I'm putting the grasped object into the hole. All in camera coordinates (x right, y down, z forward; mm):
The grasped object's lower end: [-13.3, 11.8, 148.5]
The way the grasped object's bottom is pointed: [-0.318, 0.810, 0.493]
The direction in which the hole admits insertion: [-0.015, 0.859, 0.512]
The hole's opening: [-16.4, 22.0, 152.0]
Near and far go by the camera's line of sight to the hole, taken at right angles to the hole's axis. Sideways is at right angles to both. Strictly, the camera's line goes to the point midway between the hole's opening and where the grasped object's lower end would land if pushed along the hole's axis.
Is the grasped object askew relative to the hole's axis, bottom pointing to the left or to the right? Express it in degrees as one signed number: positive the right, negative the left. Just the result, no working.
-18

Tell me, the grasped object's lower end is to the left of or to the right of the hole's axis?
Right

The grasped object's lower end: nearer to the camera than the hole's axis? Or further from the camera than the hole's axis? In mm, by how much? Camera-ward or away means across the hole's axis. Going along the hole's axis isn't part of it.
Further, 2 mm

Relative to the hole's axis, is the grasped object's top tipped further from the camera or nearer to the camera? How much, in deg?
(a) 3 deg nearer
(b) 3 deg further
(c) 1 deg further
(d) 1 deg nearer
a
